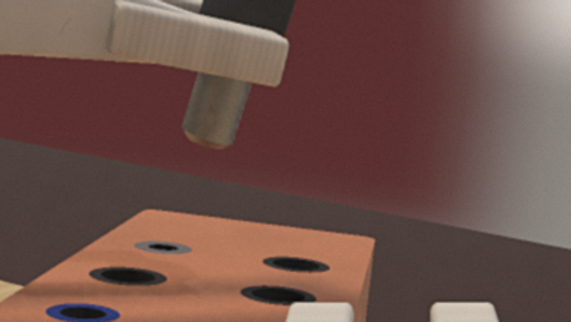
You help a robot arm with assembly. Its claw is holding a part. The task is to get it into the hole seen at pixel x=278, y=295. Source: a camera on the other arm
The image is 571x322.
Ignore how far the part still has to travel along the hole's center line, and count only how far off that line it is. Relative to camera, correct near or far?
Near

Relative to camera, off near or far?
Far

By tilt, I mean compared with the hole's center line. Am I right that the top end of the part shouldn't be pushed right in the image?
Yes

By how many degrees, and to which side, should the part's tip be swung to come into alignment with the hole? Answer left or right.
13.0 degrees, right

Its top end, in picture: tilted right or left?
right

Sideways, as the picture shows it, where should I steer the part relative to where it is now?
Further right

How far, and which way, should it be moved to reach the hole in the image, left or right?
14.4 mm right

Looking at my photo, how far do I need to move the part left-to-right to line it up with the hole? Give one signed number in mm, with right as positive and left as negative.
+14.4 mm

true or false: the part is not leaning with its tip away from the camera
false

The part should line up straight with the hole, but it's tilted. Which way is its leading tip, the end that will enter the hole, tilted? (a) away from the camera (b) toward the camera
a

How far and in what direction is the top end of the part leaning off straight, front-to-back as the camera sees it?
4.4° toward the camera
